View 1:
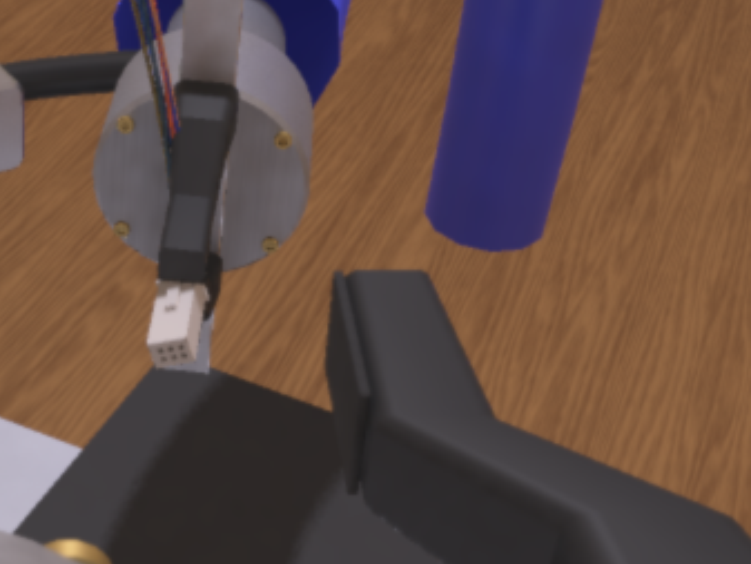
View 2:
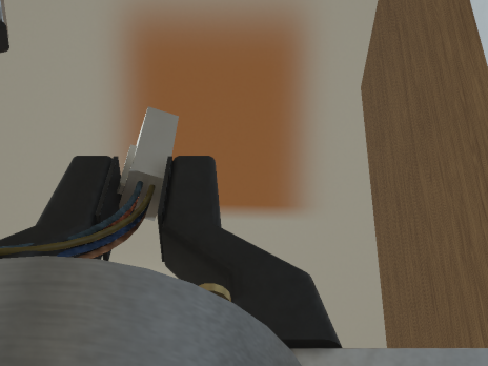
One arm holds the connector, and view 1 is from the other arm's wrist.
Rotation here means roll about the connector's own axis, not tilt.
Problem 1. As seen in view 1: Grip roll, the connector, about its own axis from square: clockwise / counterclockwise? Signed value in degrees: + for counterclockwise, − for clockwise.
20
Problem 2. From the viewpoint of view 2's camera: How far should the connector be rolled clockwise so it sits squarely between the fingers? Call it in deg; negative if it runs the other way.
-20
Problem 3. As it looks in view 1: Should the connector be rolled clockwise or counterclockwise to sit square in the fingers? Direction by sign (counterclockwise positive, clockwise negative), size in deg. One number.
-20
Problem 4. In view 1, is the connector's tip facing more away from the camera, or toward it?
toward
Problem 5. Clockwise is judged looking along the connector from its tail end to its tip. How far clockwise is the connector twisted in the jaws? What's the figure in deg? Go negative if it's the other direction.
20
